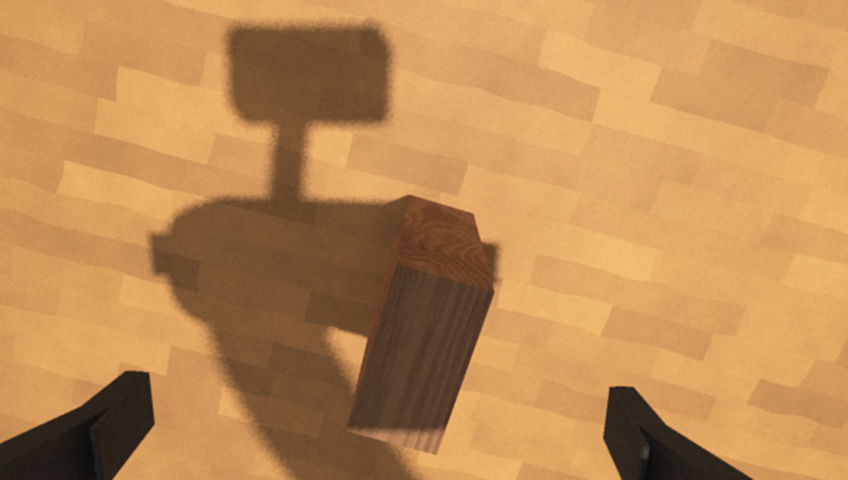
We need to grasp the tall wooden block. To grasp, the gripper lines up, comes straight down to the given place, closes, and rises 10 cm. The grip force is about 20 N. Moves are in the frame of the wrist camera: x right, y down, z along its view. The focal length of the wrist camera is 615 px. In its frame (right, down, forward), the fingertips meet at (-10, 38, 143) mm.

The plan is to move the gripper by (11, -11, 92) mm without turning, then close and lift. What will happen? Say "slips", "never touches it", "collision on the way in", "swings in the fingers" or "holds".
holds
